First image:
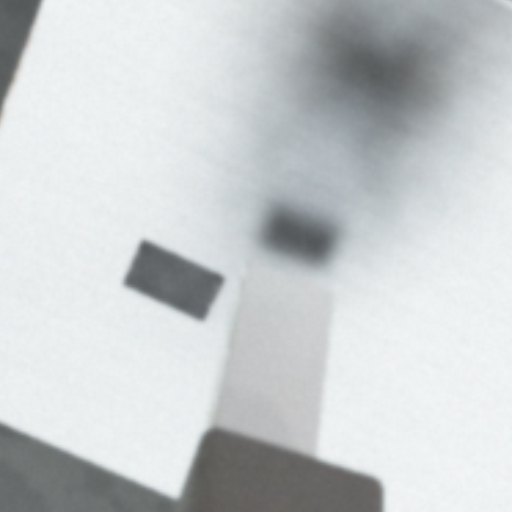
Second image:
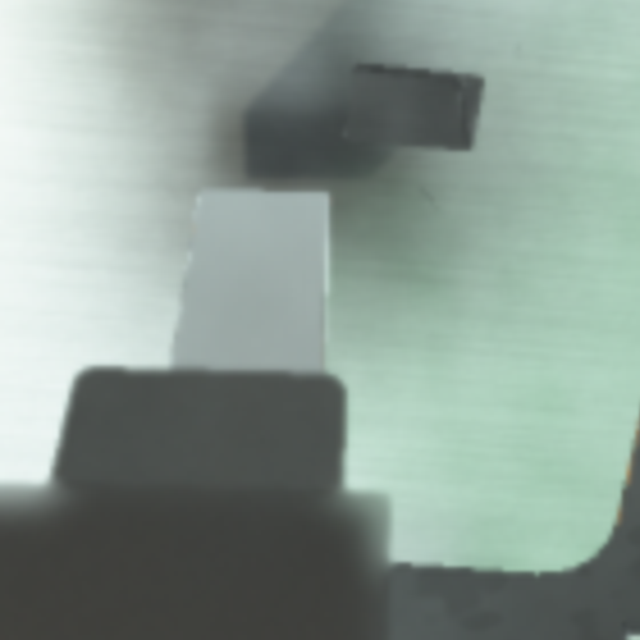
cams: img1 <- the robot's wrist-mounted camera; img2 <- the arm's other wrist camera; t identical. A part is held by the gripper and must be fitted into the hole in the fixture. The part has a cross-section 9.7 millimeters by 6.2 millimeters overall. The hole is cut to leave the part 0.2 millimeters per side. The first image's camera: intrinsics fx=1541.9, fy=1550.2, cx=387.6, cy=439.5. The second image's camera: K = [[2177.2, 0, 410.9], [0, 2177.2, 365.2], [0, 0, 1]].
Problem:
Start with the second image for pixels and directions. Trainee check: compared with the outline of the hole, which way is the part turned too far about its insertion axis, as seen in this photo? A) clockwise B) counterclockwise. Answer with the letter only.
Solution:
B

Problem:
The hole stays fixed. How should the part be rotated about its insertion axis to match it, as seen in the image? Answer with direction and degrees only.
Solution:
clockwise 5.9 degrees

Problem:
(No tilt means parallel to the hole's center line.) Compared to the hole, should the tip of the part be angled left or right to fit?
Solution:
Left.

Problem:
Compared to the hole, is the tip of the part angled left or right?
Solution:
Right.

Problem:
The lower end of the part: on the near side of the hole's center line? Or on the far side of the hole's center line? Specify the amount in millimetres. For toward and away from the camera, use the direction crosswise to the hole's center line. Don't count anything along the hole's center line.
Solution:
far side, 5 mm

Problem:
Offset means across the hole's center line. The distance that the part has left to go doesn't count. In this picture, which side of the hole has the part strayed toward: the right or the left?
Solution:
It has strayed toward the left.

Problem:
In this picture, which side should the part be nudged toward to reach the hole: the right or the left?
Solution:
It should be nudged toward the right.

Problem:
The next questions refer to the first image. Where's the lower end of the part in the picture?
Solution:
[282, 300]

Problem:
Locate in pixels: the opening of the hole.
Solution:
[173, 281]

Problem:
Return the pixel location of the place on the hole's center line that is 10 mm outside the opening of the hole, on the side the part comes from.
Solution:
[156, 323]

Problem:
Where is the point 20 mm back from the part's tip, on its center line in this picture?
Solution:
[265, 407]

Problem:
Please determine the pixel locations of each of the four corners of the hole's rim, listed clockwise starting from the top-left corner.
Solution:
[141, 236], [227, 276], [204, 324], [119, 285]

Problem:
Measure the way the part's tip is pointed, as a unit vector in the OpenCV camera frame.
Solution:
[0.03, -0.57, 0.82]

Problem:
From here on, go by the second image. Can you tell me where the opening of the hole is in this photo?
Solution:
[414, 107]

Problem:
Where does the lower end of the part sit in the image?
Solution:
[264, 228]

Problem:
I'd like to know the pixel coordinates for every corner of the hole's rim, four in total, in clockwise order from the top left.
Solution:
[354, 62], [485, 75], [473, 152], [343, 139]

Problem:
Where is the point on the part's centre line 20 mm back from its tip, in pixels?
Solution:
[250, 360]

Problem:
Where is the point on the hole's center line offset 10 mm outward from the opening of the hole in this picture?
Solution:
[422, 166]

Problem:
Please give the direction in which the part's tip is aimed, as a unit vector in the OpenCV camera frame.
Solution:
[-0.01, -0.49, 0.87]

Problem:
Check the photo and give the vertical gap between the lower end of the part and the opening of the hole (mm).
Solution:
8 mm

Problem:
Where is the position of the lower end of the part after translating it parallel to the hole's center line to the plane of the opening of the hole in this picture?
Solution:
[264, 181]

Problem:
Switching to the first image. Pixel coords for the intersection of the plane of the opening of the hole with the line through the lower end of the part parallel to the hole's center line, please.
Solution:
[291, 268]
